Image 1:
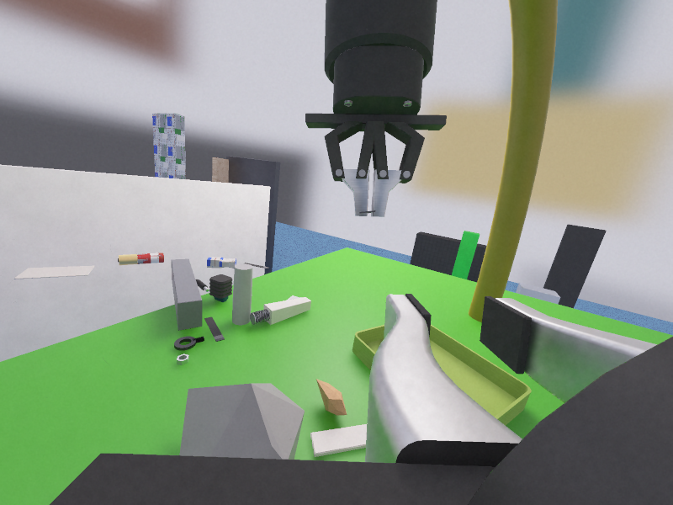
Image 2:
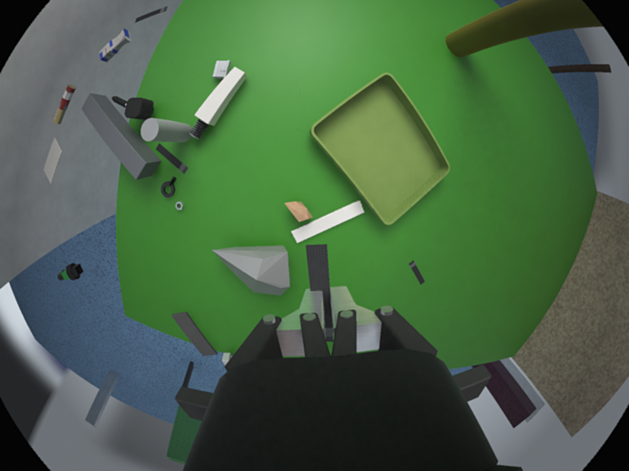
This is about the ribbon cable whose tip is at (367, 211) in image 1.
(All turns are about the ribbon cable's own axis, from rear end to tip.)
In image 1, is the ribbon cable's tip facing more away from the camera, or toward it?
toward
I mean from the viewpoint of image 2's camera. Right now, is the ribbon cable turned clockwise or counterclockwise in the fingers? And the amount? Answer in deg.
7.5° clockwise
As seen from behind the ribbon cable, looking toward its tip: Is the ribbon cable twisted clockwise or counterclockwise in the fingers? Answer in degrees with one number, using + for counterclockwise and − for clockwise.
-7.5
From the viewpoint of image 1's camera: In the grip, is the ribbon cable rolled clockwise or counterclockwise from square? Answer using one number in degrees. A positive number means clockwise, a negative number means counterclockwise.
-7.5
